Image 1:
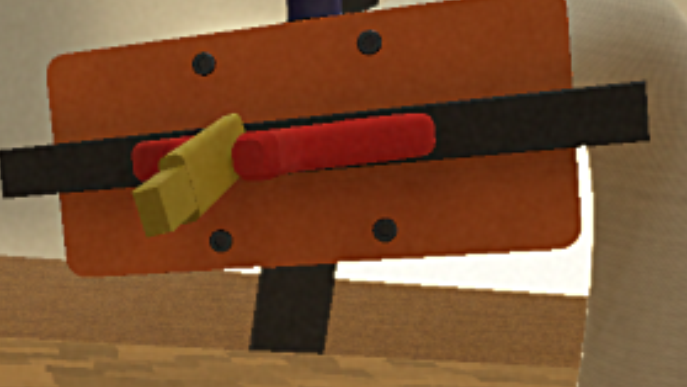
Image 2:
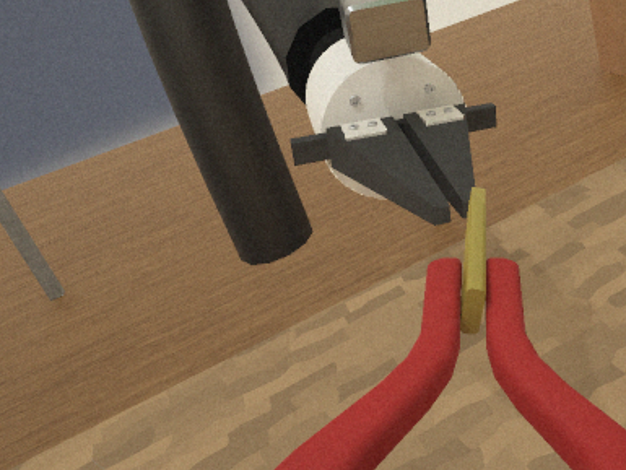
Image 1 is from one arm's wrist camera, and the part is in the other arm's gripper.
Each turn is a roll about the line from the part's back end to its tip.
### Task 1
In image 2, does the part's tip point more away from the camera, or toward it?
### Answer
Away
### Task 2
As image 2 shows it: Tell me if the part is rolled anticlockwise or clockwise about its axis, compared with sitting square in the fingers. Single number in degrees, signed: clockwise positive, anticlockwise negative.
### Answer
10
